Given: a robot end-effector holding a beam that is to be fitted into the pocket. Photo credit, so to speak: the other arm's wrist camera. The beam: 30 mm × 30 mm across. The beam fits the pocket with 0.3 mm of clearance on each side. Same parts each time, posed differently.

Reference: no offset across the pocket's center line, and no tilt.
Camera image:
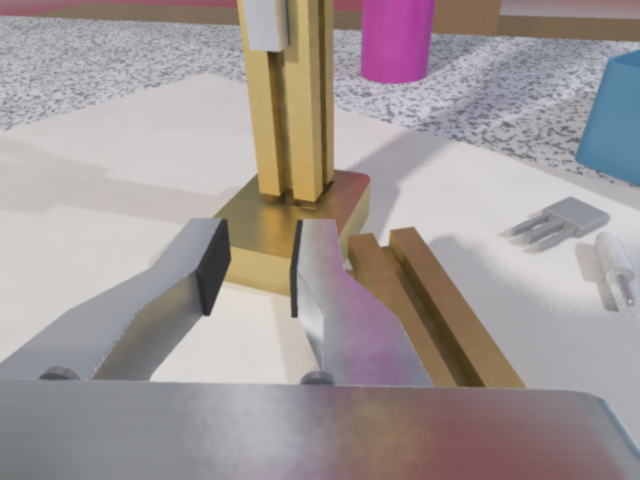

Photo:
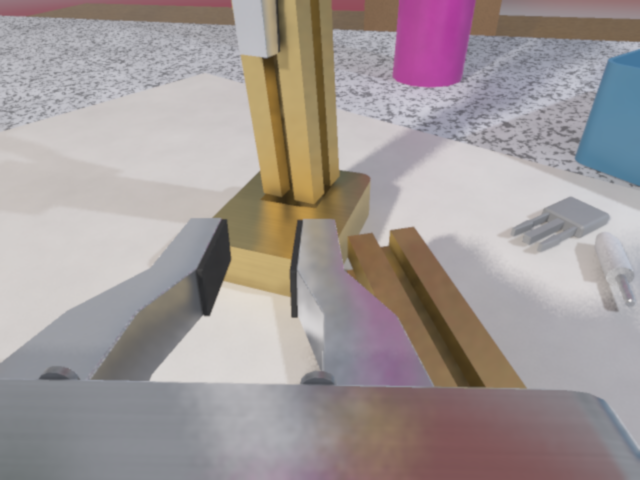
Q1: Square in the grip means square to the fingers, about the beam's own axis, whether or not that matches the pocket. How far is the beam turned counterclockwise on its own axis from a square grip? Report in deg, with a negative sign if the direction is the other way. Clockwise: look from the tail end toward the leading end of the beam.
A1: 0

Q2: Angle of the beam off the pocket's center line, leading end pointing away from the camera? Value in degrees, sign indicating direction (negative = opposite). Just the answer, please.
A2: 2

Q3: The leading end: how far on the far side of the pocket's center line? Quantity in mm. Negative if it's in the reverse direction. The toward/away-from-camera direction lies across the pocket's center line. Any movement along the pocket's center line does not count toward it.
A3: 3.4

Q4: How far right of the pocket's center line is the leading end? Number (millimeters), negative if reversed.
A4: 2.2

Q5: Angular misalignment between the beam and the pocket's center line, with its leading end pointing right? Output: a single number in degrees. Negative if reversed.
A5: 3
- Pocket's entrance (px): (298, 190)
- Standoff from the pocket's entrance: 1.6 mm

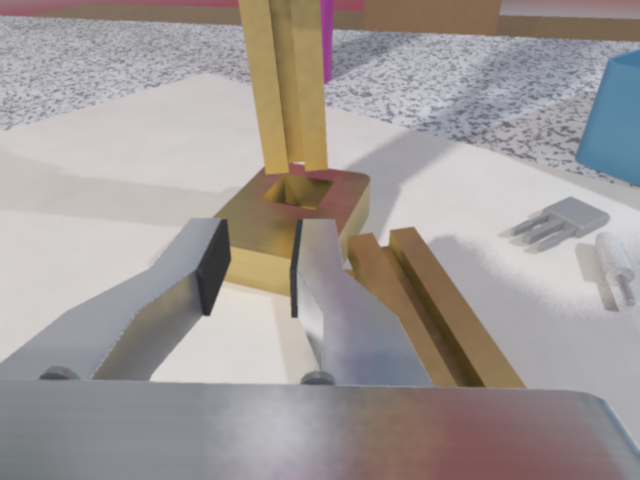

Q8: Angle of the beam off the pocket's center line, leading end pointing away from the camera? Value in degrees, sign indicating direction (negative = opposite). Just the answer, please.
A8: 6

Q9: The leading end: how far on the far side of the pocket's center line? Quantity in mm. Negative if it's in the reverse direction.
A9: 0.1

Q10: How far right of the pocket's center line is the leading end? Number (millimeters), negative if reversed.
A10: -0.1

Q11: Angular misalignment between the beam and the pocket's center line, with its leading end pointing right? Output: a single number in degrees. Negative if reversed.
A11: 2
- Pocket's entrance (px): (298, 190)
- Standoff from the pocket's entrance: 20.2 mm

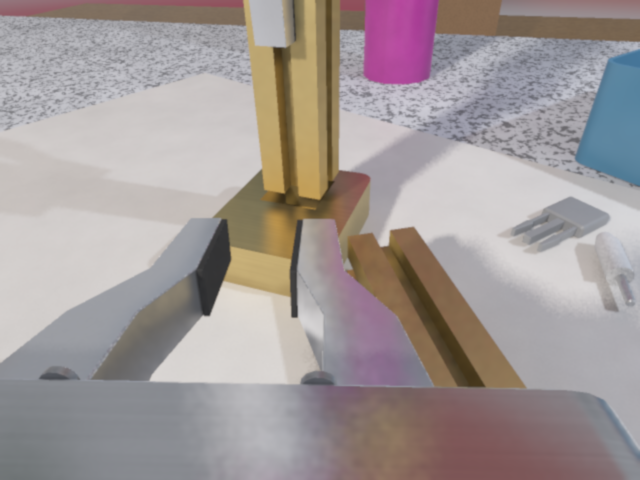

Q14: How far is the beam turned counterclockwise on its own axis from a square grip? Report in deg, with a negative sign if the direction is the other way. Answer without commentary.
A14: 0

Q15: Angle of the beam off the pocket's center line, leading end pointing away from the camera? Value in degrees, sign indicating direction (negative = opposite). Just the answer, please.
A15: 1

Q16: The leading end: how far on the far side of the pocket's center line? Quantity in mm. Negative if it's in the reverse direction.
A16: -1.1

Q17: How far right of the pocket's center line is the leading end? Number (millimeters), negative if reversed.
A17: 2.5

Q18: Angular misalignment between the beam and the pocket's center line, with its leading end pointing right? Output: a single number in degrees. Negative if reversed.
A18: 0
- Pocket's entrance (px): (298, 190)
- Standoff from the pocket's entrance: 6.5 mm

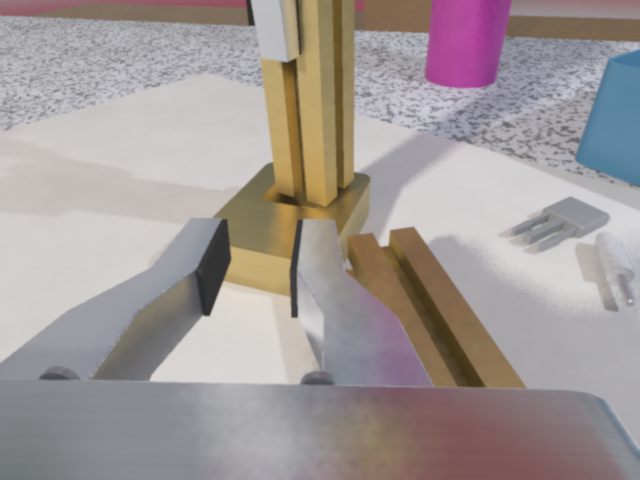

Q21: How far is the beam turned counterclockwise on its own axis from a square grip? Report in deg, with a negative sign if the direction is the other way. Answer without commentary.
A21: 1

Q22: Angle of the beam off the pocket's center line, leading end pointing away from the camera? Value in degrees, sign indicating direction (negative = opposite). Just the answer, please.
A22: 3

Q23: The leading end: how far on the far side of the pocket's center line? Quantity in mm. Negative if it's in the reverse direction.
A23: 1.2

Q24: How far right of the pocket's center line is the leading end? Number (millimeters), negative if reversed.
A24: 9.4

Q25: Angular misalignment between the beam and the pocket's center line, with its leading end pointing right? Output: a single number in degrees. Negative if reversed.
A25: 1
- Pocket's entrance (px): (298, 190)
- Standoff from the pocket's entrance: 2.0 mm

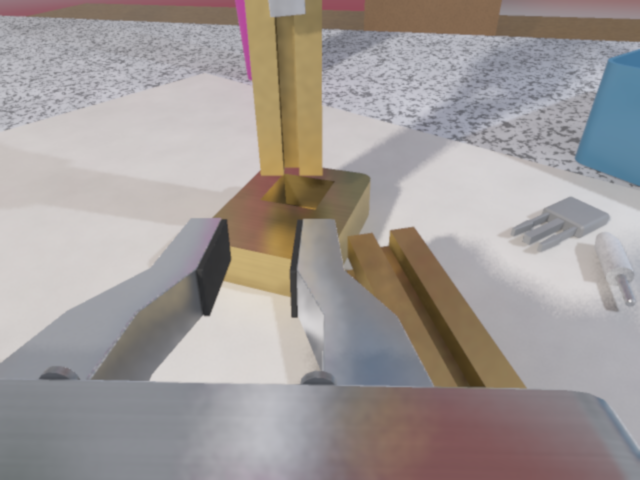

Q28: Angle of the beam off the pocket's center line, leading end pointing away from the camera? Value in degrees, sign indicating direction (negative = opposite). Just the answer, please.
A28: 0

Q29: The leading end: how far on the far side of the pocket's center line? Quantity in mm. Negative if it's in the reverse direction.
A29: 1.7

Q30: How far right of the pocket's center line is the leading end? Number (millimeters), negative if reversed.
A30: -1.9

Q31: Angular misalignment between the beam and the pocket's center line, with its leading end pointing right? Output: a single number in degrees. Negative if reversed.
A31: -1
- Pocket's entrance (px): (298, 190)
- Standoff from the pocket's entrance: 16.1 mm

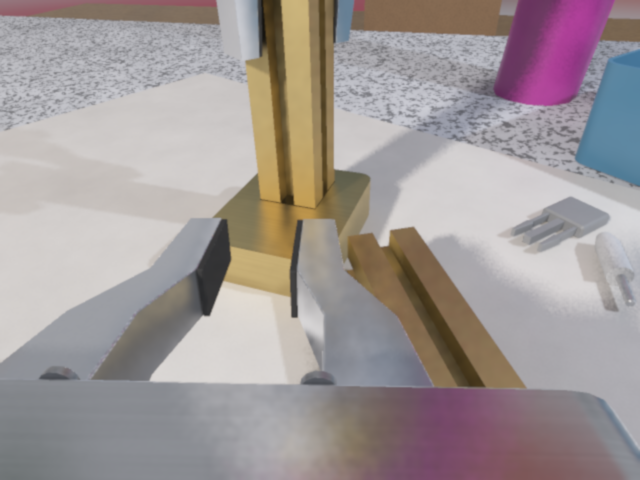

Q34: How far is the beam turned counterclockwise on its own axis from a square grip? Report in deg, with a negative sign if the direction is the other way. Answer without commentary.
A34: 28

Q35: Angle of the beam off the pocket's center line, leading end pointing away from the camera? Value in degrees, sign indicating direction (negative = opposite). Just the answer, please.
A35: 0

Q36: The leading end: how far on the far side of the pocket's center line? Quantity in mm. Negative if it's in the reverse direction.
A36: 0.1

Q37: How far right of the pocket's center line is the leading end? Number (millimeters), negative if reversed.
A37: 0.0

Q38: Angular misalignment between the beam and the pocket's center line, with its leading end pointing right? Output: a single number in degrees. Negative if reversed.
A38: 0
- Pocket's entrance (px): (298, 190)
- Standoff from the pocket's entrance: 0.2 mm

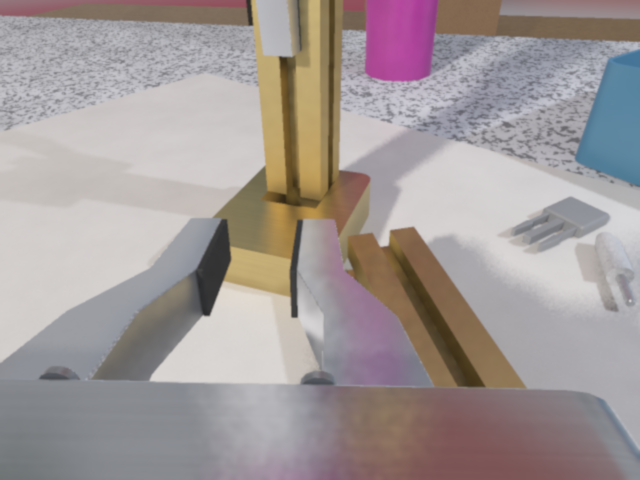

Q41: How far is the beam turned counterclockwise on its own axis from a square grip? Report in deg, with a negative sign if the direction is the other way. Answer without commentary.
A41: 0

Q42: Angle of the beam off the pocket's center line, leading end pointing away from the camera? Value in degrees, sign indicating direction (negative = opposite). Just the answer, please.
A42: 1

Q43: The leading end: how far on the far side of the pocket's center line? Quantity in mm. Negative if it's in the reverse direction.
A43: 7.6

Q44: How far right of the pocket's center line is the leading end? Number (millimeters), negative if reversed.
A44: 3.3

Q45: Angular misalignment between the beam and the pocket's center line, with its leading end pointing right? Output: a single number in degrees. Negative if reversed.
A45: -1
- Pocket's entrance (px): (298, 190)
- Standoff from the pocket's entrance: 0.5 mm
